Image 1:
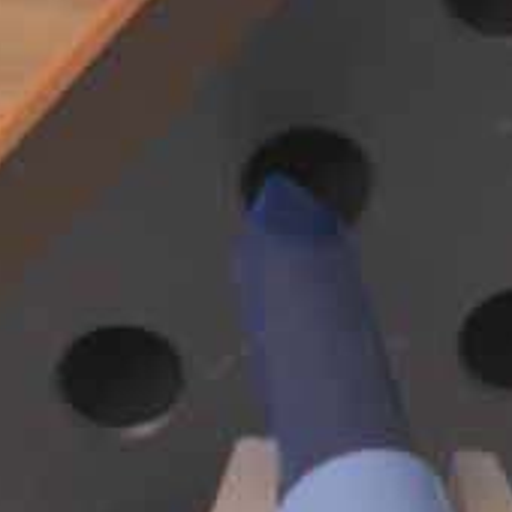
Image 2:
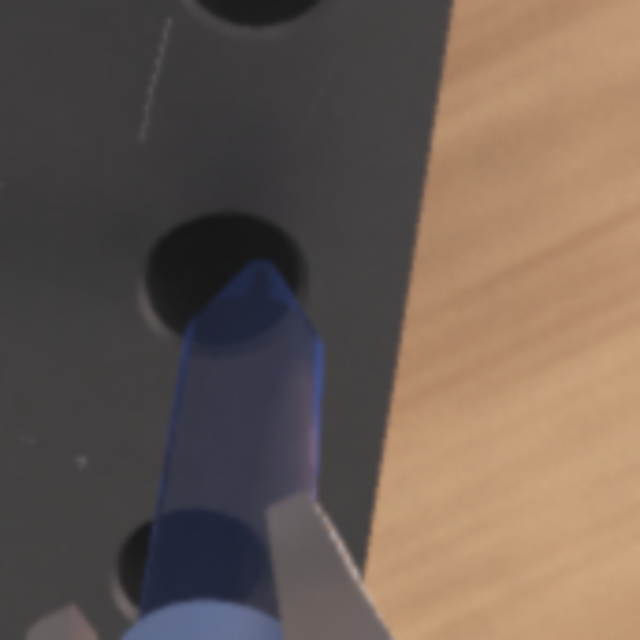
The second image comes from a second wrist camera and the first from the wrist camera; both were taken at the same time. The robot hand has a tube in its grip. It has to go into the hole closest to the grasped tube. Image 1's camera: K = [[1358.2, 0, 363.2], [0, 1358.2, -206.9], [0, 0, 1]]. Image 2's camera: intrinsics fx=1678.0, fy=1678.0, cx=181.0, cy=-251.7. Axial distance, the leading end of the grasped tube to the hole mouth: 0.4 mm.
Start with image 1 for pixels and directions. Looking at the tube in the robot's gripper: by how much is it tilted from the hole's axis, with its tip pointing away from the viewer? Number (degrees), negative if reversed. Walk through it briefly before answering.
If it were straight, the tube would be seen about 33° from end-on
It's seen about 38° from end-on
Its tail end leans 38 - 33 = 5° away from the viewer, so its tip points toward the viewer
Answer: -5
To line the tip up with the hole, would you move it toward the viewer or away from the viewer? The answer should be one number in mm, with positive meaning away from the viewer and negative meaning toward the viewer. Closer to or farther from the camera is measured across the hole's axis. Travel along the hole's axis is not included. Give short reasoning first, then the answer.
Image 1: tip at (276, 185), hole at (308, 189)
Image 2: tip at (261, 273), hole at (223, 285)
Let g be the gap along the axis, d the offset away from image 1's camera, and s the offset to the right in image 1
s ≈ -3.4 mm
In image 1 it looks -0.5 mm out along the axis: 0.55 g + 0.84 d + 0.02 s = -0.5
In image 2 it looks -0.5 mm out along the axis: 0.59 g - 0.71 d + 0.39 s = -0.5
Solving: g = 0.4 mm, d = -0.8 mm
Answer: 0.8
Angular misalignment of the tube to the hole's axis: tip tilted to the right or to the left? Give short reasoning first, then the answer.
Tip at (276, 185)
30 mm back along its center line: (330, 399)
If it were straight, that would be at (275, 382)
The difference has a component of 54.7 px to the right
At about 11.58 px/mm, that's 54.7 / 11.58 = 4.7 mm
Its tail end leans asin(4.7 / 30) = 9° that way, so its tip points to the left
Answer: Left
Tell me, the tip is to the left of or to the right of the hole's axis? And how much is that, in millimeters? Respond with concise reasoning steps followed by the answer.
Tip at (276, 185), hole at (308, 189)
Gap along the axis ≈ 0.4 mm
Pushed straight in, it lands at (276, 183)
Its miss has a component of 32.0 px to the left
Scale that way ≈ 9.32 px/mm
Offset = 32.0 / 9.32 = 3.4 mm
Answer: Left, 3.4 mm
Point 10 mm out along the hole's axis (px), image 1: (310, 245)
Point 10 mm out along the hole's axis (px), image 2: (234, 359)
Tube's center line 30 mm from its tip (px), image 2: (233, 538)
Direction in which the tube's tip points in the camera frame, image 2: [0.11, -0.34, 0.94]
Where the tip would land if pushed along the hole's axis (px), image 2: (260, 271)
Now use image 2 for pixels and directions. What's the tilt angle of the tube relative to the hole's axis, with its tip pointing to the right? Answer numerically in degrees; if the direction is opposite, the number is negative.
10
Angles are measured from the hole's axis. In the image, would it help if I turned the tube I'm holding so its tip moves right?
No
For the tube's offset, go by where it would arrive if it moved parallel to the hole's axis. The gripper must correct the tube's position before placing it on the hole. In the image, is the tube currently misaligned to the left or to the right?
To the right
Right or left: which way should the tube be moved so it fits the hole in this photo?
left
